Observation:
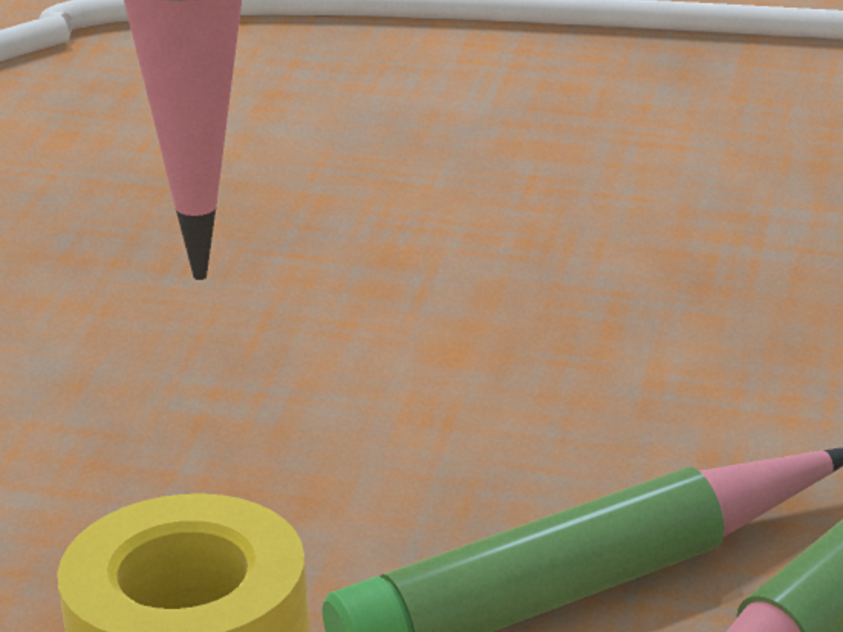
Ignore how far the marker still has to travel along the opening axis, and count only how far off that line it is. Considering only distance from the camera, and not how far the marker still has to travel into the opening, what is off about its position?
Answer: It is too close to the camera

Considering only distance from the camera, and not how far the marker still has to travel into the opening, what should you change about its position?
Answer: Move it farther from the camera

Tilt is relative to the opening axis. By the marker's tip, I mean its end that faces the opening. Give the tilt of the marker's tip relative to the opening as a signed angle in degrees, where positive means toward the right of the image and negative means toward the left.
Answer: -2°

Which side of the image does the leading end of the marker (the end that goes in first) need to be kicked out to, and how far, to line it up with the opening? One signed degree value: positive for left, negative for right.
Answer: -2°

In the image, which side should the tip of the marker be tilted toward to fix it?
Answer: Right

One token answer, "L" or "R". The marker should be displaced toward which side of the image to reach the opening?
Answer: L

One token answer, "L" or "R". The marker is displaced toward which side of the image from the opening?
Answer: R

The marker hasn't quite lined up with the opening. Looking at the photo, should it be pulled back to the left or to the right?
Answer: It should be pulled back to the left.
